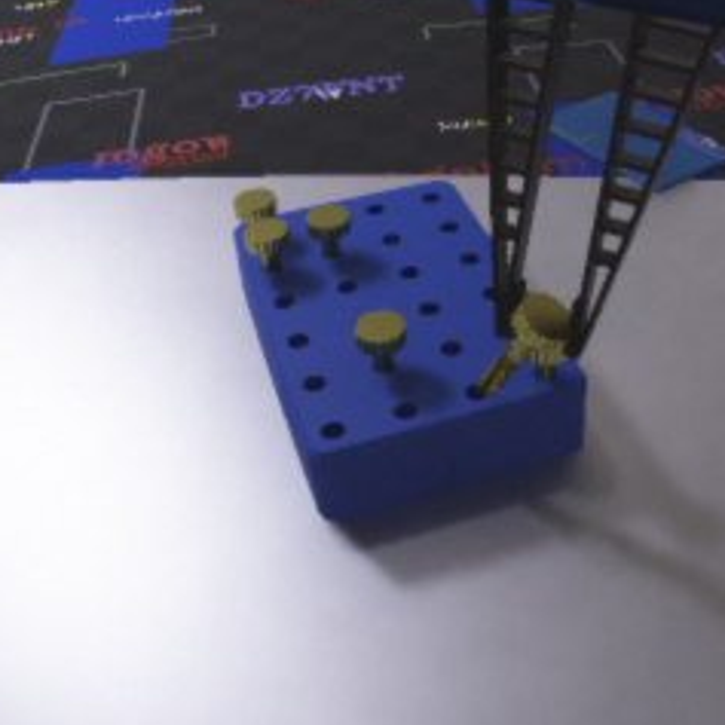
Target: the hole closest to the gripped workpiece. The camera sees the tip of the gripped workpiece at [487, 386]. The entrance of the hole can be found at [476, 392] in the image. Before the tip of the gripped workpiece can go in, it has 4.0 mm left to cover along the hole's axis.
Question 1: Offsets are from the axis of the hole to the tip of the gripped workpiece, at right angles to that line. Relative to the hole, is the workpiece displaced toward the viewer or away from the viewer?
Toward the viewer
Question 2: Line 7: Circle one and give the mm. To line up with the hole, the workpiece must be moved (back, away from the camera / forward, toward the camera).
Back, away from the camera, 2.5 mm
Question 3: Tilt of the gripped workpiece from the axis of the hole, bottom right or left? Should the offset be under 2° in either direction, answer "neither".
left
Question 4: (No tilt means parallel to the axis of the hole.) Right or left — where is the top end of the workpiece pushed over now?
It is pushed over to the right.
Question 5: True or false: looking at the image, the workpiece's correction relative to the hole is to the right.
False
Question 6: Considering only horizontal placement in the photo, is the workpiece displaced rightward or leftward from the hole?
It's displaced rightward.
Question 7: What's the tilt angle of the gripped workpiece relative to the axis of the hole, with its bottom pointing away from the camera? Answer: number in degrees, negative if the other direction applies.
16
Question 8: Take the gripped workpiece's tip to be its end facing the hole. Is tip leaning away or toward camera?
away
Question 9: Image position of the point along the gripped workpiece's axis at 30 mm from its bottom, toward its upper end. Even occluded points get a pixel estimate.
[538, 326]
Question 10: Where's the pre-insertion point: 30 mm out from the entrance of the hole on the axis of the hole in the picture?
[473, 303]
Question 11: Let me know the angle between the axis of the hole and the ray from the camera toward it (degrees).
49°
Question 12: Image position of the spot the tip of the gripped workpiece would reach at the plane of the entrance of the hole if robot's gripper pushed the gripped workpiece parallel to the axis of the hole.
[487, 397]
